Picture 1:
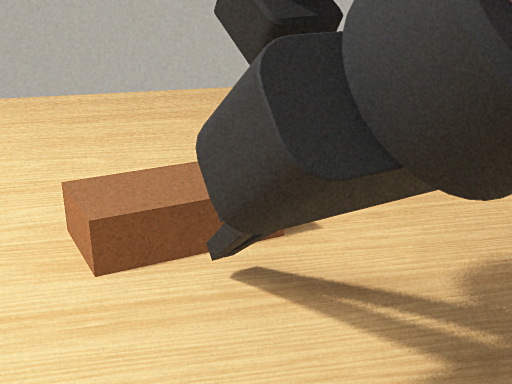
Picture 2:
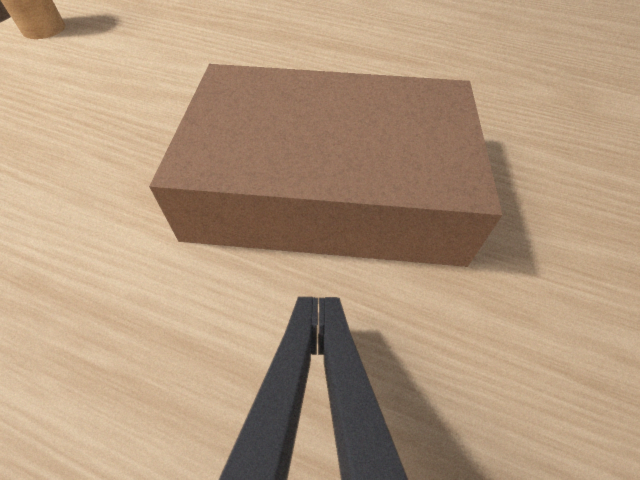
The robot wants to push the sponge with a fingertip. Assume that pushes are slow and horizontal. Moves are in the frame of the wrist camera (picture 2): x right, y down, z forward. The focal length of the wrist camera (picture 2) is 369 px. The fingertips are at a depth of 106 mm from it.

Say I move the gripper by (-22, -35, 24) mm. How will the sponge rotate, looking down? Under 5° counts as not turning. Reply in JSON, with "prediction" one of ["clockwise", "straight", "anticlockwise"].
{"prediction": "clockwise"}

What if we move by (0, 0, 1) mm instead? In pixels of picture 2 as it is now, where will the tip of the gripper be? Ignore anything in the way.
(318, 310)

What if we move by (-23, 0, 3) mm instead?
(241, 309)

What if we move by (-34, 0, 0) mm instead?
(199, 311)

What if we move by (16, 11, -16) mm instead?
(382, 371)
